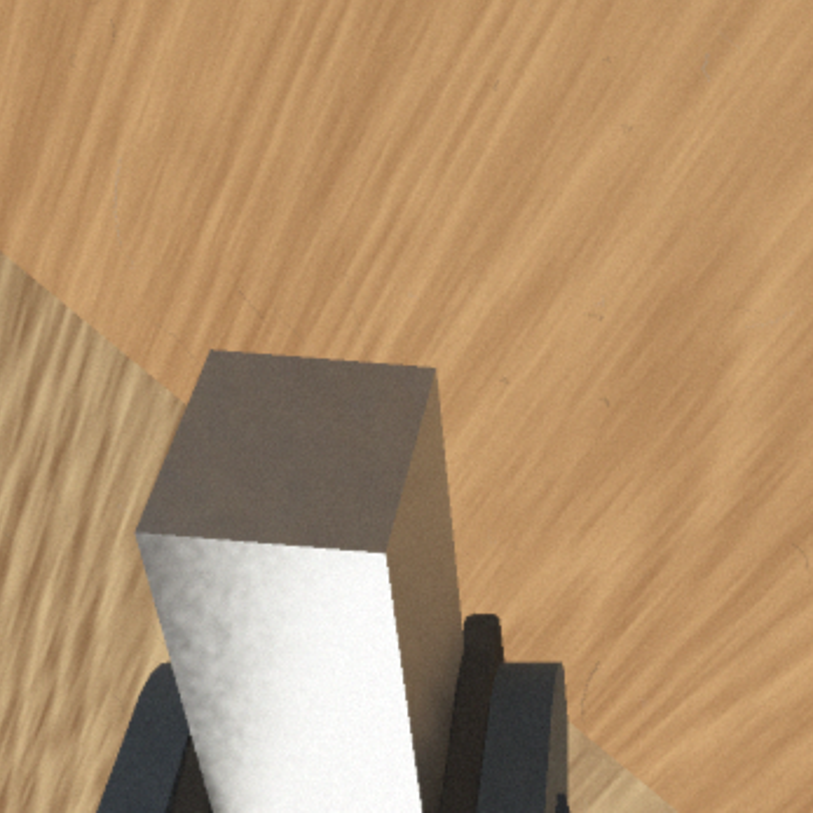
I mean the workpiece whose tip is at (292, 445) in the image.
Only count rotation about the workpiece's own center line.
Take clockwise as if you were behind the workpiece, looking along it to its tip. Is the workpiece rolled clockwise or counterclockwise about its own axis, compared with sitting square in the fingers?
counterclockwise
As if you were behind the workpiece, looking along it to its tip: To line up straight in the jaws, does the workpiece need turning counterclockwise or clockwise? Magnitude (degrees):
clockwise, 5°
